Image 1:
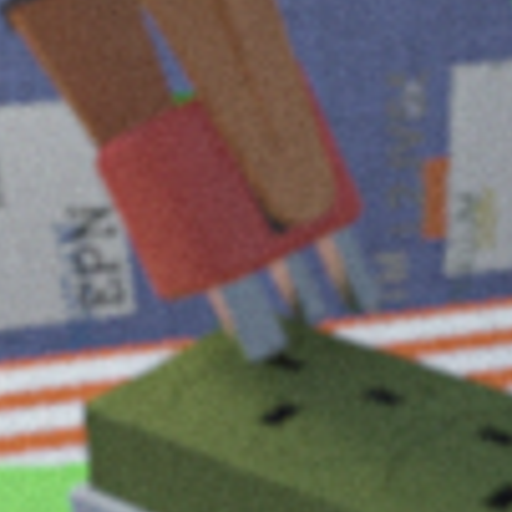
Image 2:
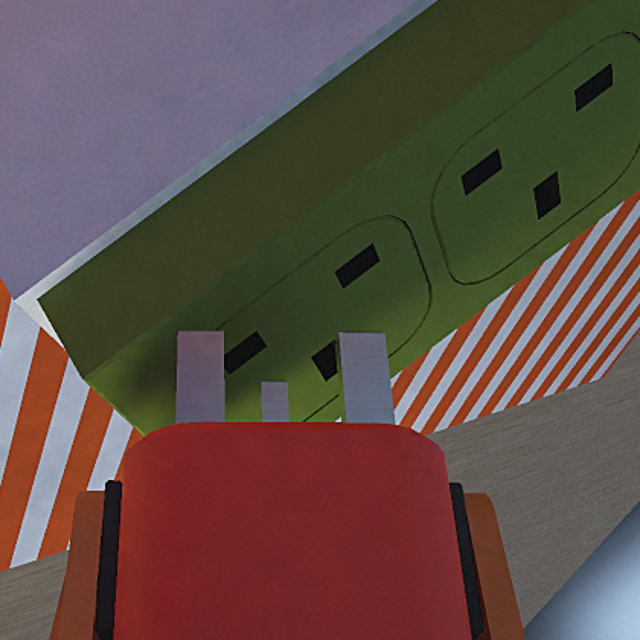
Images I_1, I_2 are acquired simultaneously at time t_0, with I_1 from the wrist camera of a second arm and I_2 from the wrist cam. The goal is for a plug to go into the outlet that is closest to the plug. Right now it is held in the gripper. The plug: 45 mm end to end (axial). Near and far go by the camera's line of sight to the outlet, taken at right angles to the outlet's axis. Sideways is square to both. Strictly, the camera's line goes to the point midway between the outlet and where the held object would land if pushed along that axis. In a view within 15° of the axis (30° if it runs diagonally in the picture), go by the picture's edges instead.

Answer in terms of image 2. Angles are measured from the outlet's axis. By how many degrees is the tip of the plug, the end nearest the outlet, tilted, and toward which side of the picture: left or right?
31° to the right

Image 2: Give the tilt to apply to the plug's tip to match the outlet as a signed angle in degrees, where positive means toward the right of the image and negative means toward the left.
-31°

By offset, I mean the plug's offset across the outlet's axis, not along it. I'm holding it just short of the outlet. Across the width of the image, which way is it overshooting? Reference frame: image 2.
To the left.

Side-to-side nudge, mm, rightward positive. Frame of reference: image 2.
7.8 mm

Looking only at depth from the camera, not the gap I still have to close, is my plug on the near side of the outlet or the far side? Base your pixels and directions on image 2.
It's on the near side.

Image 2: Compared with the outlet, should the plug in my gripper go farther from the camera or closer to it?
It should go farther from the camera.

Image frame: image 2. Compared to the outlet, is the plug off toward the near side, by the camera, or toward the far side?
Toward the near side, 10.4 mm.

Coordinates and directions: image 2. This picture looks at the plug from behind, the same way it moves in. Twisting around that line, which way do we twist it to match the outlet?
Counterclockwise.

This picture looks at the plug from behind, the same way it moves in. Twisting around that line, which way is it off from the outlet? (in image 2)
Clockwise.
